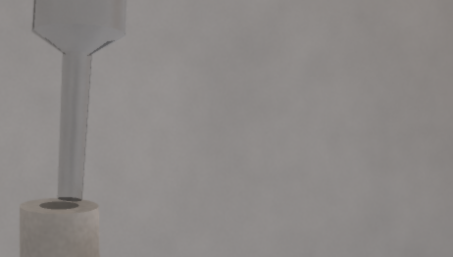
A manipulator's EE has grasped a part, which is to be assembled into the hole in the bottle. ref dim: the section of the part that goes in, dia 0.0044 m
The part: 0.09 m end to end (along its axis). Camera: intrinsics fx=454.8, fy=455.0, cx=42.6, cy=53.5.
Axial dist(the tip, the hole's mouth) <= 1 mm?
yes
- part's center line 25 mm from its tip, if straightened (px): [67, 24]
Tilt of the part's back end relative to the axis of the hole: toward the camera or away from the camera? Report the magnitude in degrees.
away, 1.0°
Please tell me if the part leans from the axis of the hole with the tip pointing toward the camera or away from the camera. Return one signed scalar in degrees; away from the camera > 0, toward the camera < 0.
-1.0
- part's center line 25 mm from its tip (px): [78, 25]
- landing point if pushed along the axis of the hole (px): [69, 204]
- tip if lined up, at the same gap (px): [58, 199]
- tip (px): [69, 199]
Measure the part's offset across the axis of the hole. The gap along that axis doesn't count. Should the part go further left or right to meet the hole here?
left
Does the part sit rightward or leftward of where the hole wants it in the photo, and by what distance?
Rightward, 1.5 mm
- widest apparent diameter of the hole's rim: 40 px
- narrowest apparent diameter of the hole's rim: 8 px
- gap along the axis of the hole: 0.7 mm
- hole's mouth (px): [59, 205]
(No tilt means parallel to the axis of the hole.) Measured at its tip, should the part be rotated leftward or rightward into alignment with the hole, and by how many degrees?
Rightward, 3.9°
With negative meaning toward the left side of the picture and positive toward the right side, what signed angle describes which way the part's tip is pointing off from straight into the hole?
-3.9°
